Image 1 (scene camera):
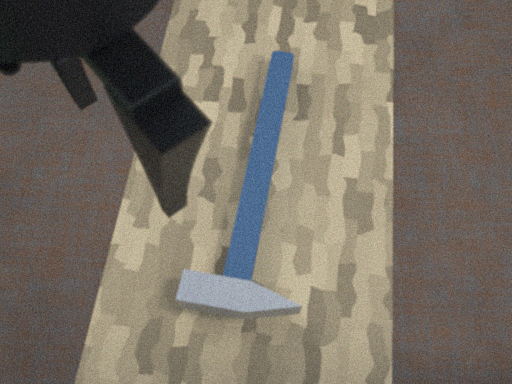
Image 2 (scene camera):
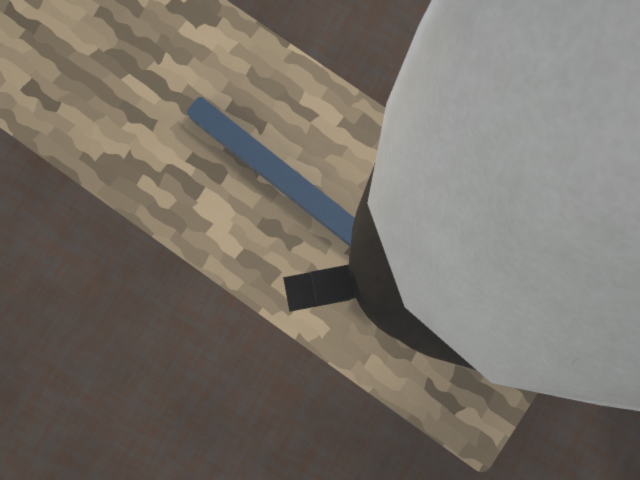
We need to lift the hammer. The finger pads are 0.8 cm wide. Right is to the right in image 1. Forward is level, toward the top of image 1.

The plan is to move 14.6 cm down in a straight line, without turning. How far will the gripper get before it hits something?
All the way
